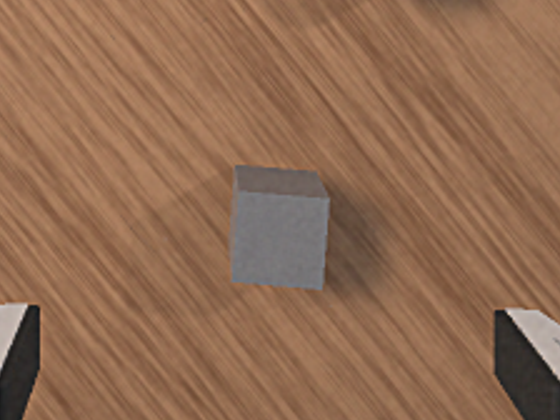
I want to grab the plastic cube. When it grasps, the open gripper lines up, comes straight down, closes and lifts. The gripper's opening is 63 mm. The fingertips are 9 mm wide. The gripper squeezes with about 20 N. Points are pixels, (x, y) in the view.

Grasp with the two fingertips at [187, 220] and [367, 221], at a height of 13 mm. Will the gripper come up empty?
No
